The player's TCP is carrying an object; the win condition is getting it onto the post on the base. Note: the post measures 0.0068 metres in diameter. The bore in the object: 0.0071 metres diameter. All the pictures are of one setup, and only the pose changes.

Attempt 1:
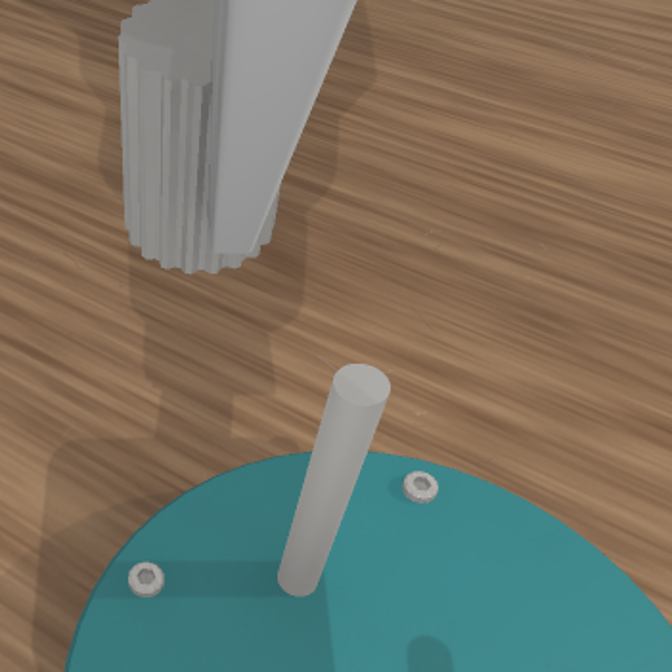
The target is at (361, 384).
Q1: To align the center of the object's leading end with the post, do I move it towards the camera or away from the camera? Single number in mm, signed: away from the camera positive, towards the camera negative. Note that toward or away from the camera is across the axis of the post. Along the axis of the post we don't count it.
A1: -10.4
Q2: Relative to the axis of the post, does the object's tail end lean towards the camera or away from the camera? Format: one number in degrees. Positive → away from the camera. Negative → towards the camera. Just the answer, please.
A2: -3

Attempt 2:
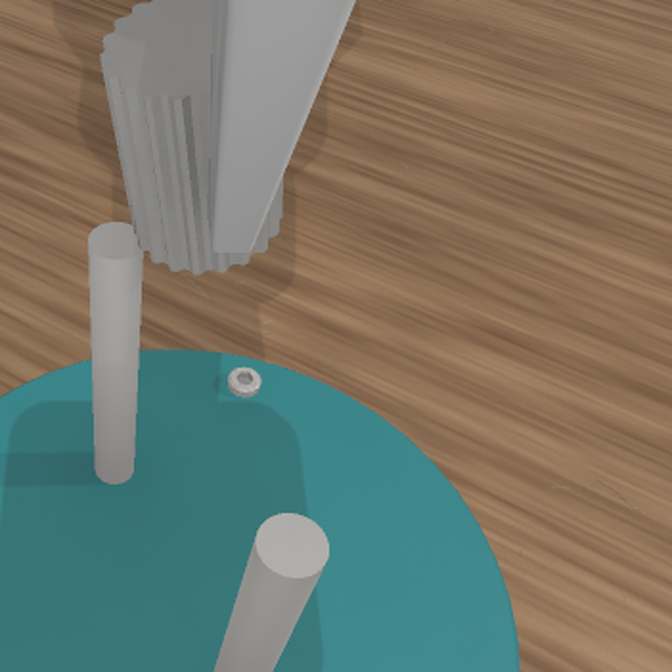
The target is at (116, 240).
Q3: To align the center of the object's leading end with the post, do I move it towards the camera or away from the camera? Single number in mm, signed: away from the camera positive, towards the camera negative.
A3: -2.6
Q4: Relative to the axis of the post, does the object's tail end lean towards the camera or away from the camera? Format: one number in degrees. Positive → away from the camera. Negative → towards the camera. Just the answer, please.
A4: -5

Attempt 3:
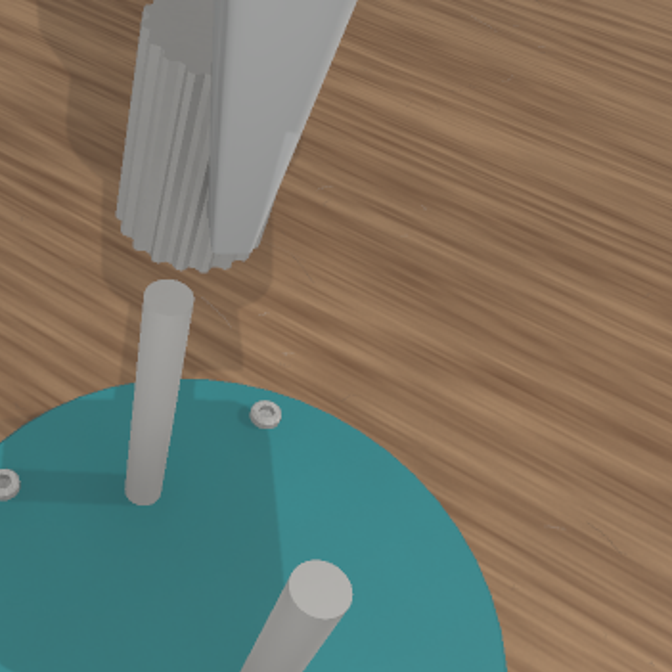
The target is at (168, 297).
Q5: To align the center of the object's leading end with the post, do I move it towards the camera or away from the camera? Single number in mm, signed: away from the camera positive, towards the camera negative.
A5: 0.2
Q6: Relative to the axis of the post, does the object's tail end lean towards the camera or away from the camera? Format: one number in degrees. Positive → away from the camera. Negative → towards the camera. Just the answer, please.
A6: -1

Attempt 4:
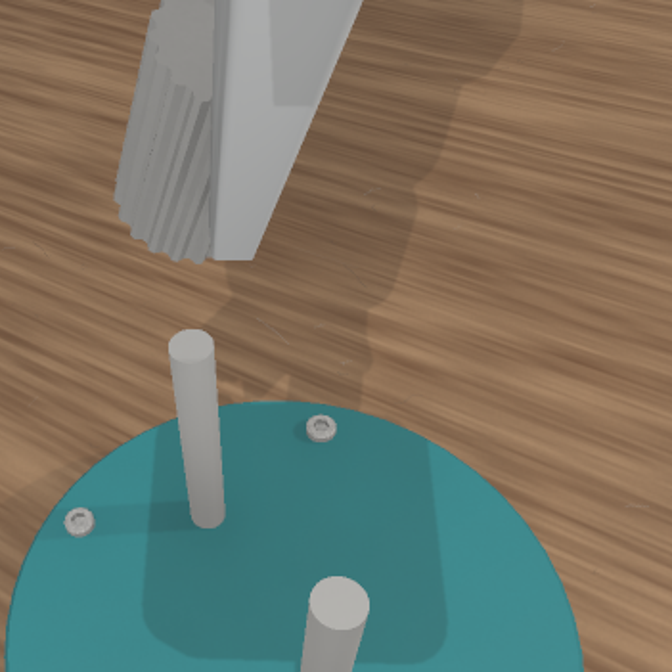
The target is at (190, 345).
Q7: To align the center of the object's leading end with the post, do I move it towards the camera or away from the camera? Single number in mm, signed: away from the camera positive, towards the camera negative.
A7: 0.0
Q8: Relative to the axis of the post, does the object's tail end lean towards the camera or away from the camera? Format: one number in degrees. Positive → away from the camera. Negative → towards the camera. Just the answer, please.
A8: -13

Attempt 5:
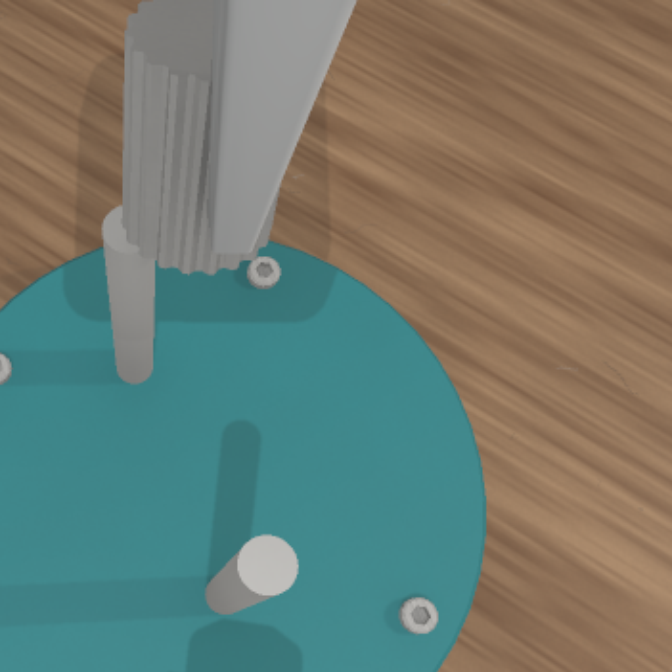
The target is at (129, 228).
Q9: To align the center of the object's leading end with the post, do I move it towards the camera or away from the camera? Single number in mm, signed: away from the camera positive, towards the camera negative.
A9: 0.9
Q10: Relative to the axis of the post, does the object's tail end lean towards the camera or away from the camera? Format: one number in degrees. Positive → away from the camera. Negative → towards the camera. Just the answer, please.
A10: 21

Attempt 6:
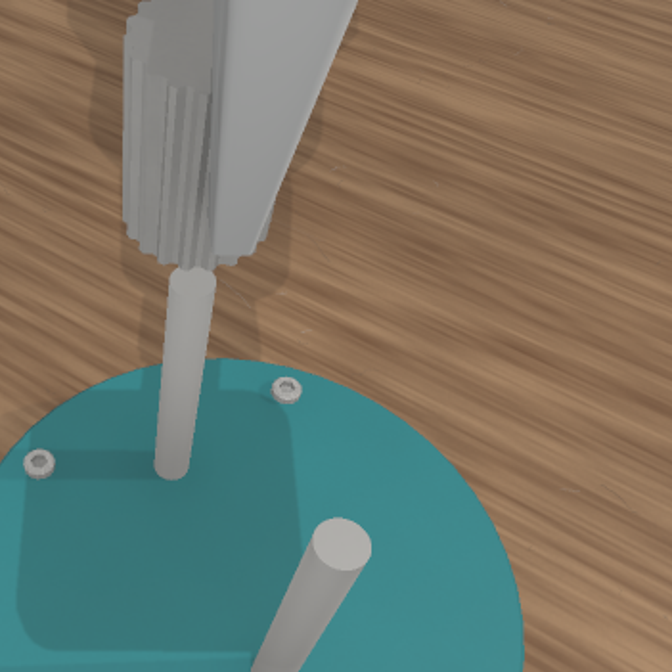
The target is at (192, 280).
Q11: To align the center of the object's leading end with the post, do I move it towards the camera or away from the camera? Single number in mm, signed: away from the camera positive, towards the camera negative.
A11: 6.8
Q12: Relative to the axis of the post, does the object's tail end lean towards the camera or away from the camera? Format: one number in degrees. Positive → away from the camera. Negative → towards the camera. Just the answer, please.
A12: -3

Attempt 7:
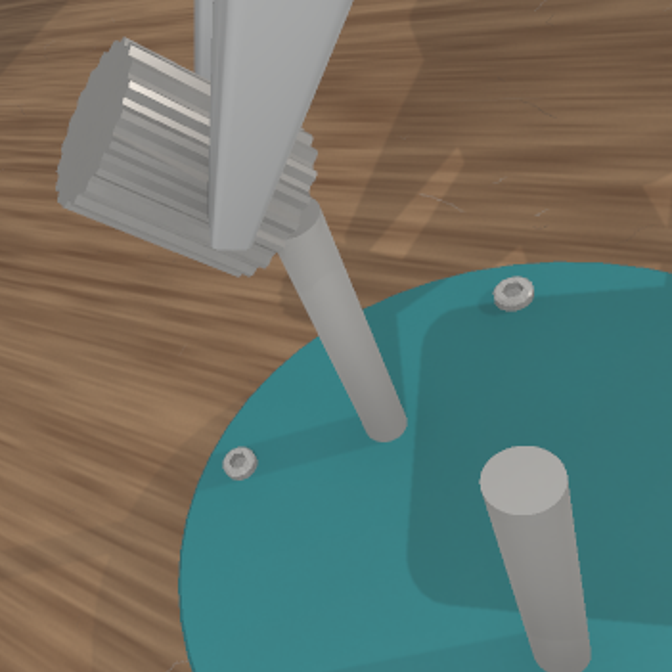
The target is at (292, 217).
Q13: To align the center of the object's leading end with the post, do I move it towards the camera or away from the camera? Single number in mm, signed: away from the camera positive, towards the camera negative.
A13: 1.4
